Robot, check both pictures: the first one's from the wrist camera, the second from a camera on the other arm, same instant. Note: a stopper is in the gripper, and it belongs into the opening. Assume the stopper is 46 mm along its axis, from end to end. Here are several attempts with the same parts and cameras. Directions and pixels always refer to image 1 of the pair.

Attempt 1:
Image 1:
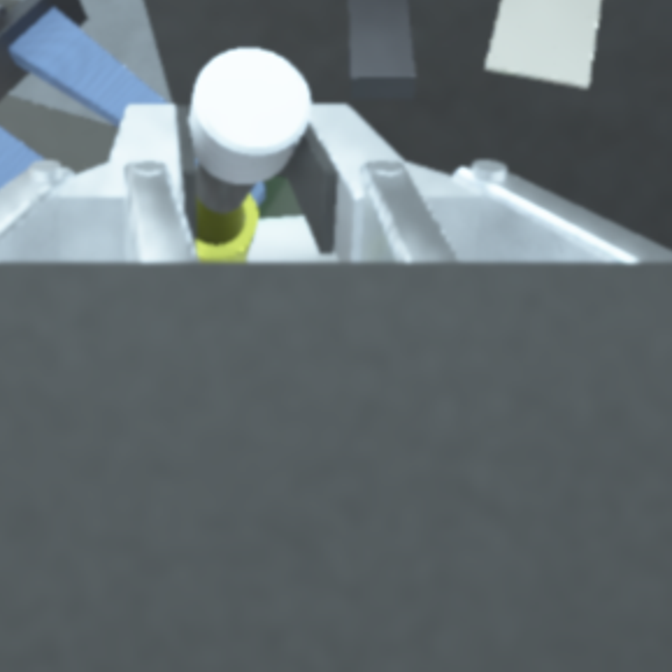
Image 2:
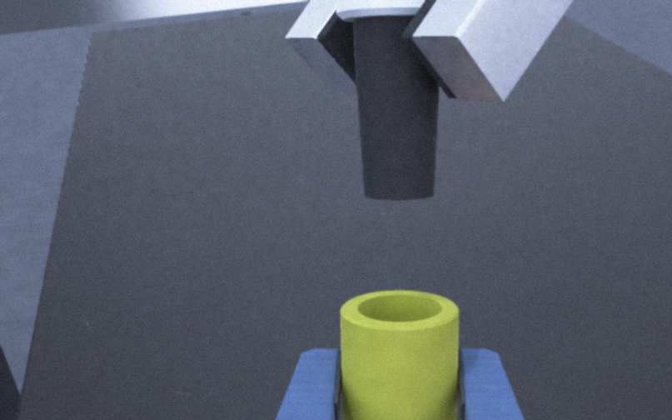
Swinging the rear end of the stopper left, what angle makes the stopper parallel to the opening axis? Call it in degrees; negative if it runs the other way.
3

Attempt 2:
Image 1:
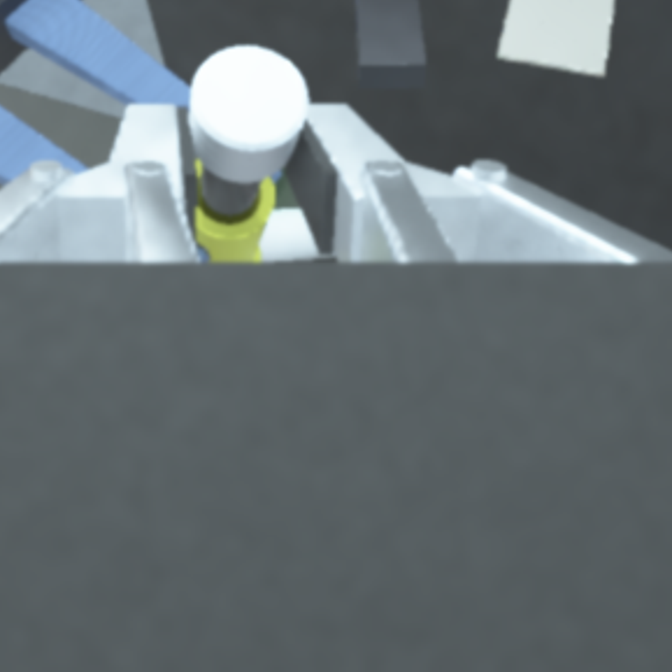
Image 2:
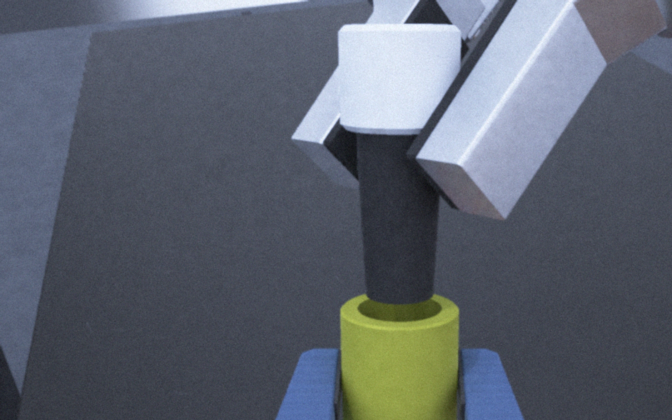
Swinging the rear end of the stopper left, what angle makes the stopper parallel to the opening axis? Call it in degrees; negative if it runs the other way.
0
